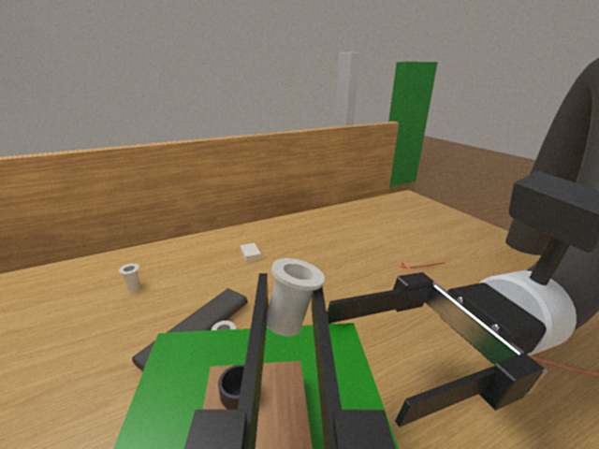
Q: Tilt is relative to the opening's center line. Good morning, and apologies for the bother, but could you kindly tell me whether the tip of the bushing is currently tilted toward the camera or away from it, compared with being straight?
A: Toward
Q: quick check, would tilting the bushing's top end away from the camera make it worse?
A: yes
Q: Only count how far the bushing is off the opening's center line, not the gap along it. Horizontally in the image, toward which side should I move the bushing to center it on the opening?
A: The left.
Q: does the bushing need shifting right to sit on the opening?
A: no
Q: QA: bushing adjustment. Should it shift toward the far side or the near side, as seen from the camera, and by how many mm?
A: Far side, 3.5 mm
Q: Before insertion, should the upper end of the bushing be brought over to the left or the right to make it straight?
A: left
